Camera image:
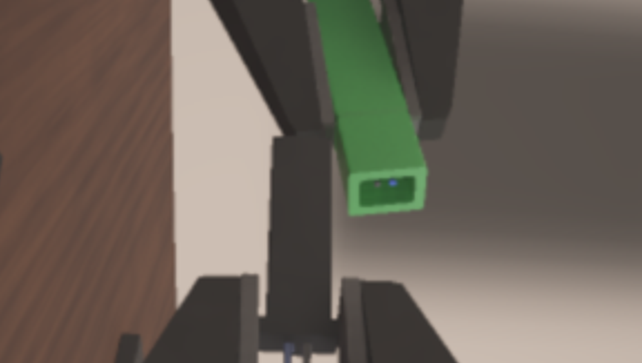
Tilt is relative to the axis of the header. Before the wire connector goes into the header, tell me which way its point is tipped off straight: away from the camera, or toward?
Toward
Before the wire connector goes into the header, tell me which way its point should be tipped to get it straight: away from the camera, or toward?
Away
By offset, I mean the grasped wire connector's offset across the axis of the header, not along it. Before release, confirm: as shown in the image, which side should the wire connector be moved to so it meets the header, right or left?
Right
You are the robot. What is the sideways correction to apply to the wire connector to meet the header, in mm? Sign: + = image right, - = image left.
+9 mm
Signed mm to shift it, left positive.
-9 mm
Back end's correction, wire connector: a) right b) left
a
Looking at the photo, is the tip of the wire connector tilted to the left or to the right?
To the right.
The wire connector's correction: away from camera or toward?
Away from the camera.
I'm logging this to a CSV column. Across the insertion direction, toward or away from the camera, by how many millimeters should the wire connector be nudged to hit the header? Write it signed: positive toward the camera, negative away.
-14
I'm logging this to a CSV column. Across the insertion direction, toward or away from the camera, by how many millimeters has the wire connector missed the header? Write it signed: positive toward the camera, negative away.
14
